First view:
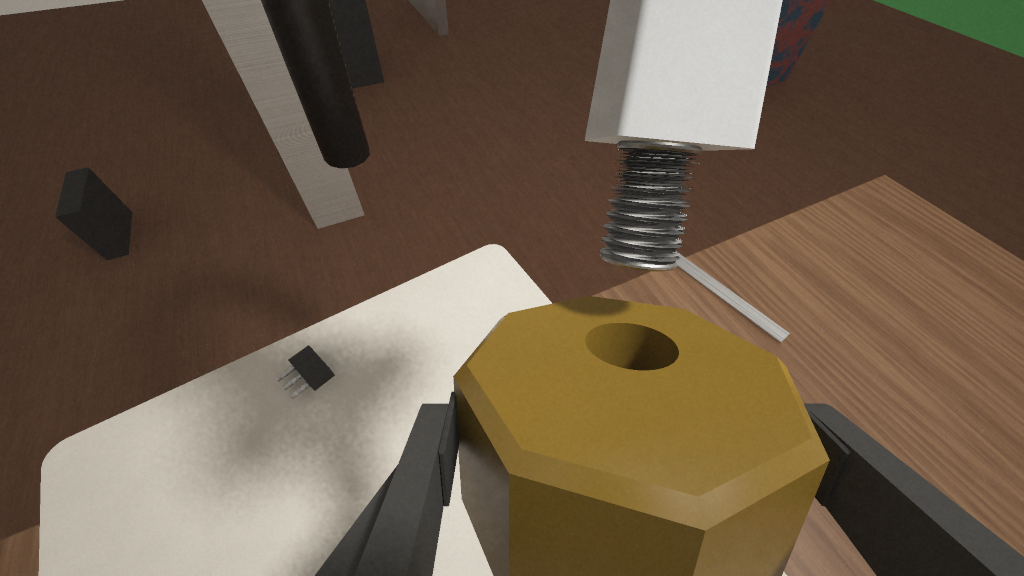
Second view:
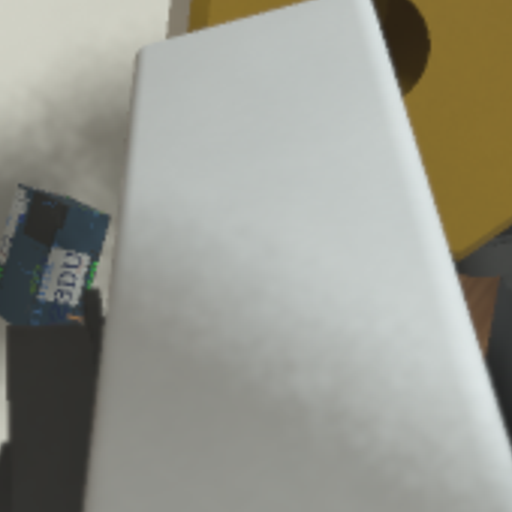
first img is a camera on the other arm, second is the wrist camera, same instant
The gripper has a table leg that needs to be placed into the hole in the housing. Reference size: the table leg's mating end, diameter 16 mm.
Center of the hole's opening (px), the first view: (630, 344)
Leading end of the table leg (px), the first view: (637, 261)
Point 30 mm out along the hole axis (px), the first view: (652, 181)
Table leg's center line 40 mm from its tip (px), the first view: (678, 40)
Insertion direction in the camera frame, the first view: [0.00, 0.92, 0.40]
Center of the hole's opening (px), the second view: (361, 48)
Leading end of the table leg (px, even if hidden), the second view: (273, 76)
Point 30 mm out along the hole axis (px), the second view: (423, 129)
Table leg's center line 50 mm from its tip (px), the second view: (290, 228)
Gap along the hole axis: 12.1 mm
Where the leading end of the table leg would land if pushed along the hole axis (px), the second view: (259, 48)
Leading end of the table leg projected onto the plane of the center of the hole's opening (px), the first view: (630, 314)
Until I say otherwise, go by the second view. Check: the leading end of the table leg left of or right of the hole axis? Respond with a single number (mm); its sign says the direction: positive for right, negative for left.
-12.7
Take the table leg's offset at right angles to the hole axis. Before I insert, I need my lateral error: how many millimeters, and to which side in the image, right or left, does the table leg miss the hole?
12.7 mm, left
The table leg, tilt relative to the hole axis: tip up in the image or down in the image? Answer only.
Down
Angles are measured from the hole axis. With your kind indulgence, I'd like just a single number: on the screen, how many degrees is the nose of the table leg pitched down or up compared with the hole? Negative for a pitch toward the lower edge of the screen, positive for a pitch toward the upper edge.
-3°
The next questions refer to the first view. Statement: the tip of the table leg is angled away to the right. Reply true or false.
false
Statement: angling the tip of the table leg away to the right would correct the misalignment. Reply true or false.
true
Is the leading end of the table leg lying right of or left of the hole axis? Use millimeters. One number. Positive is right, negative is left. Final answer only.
-0.8
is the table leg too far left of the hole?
yes
